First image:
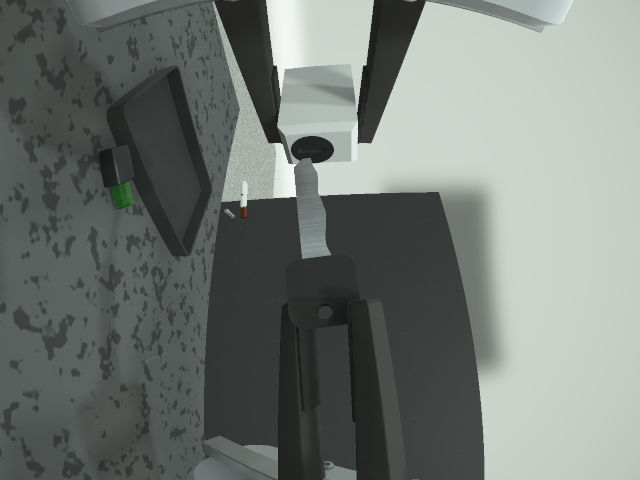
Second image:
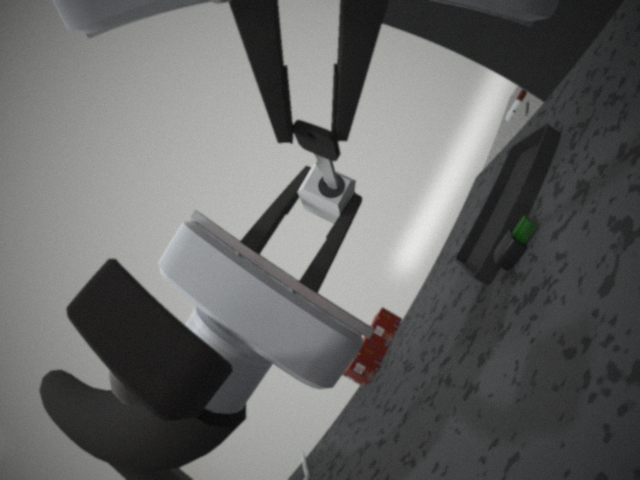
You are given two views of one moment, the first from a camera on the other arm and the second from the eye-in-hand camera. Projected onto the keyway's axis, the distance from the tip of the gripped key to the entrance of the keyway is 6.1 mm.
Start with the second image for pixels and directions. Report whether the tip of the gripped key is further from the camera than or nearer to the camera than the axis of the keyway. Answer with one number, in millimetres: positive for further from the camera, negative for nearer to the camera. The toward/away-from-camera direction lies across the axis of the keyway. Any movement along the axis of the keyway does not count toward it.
-2.9
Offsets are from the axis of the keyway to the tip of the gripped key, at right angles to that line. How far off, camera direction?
2.9 mm too close to the camera.
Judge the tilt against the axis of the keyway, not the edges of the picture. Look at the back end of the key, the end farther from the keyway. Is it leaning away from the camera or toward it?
Away
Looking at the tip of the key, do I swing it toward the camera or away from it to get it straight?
Away
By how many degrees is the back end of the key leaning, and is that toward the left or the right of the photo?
6°, toward the left.
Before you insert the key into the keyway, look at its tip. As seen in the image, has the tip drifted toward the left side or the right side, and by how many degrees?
The right side, 6 degrees
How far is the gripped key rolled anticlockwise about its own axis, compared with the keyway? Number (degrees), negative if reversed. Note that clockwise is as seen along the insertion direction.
-2
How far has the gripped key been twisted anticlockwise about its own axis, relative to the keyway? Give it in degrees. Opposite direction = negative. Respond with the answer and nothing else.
-2
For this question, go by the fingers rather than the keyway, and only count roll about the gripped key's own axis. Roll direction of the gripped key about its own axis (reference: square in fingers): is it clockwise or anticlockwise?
clockwise
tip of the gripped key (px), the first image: (306, 160)
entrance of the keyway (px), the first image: (312, 150)
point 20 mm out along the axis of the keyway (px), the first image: (311, 200)
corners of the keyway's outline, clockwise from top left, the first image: (298, 149), (325, 147), (325, 151), (299, 153)
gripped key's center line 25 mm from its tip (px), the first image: (315, 229)
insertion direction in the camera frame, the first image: [0.00, -0.92, 0.39]
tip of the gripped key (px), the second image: (331, 186)
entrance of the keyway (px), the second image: (331, 185)
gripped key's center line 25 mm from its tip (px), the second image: (323, 162)
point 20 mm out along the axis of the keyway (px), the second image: (330, 170)
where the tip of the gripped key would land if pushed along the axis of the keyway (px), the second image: (331, 190)
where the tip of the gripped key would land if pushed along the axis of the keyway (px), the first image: (307, 145)
